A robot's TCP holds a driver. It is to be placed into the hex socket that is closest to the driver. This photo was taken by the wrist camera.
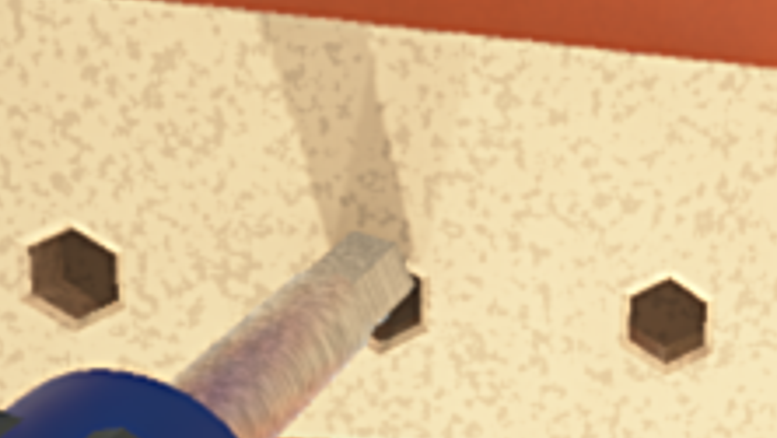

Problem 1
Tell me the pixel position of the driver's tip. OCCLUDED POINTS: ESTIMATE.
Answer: [372, 270]
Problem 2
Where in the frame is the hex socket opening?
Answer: [379, 299]
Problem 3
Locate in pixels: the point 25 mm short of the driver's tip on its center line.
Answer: [240, 395]
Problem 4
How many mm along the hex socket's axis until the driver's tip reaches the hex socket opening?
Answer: Unclear when looking along the axis: roughly 0 to 9 mm. A look from the side would help.
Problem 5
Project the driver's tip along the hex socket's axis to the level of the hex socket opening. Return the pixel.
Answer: [374, 269]
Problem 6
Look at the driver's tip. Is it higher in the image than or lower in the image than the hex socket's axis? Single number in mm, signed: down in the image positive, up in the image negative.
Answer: -2.3
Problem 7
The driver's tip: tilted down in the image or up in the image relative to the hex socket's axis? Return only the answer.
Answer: up
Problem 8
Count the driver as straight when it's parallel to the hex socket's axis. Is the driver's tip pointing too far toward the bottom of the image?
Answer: No
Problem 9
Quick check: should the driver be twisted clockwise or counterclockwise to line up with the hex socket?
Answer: clockwise
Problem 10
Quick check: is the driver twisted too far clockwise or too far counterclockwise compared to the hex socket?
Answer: counterclockwise
